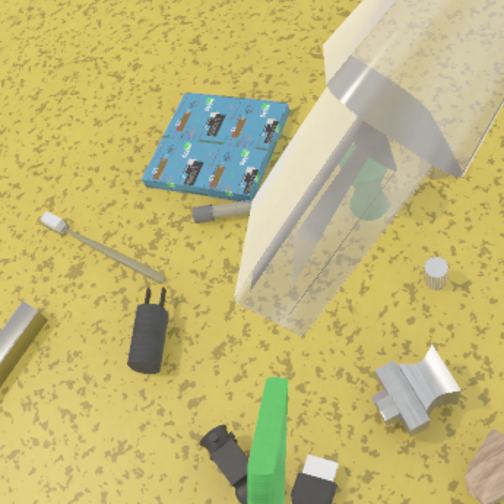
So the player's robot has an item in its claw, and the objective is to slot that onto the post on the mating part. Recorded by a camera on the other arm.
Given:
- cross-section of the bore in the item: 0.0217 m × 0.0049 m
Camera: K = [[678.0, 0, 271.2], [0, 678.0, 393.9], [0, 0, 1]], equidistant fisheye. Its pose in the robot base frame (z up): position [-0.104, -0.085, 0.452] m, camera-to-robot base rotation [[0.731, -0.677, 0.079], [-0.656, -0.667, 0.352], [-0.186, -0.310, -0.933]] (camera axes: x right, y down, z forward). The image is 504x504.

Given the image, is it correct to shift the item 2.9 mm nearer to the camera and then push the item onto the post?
Not yet. Swing the item's rear end 30° to the left and 5° further from the camera, pivoting on its leading end. Roll it 4° clockwise, as seen from its rear end. Then make that move, and guide it straight on.

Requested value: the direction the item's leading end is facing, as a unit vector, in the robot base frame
[-0.76, 0.11, -0.65]

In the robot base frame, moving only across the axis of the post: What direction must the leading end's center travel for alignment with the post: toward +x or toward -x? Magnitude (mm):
1.6 mm -x

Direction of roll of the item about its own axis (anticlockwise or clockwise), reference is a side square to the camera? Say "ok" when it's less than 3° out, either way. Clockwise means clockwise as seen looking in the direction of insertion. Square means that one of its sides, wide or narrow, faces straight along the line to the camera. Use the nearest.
anticlockwise

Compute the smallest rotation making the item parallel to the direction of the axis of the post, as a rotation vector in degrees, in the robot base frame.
[-17, -17, 17]

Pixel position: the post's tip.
(269, 421)

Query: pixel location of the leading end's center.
(274, 261)

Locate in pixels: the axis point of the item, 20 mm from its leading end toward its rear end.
(371, 122)

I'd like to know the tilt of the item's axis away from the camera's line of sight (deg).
64

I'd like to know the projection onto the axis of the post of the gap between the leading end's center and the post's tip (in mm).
21.7

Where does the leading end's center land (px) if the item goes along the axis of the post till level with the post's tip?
(272, 408)
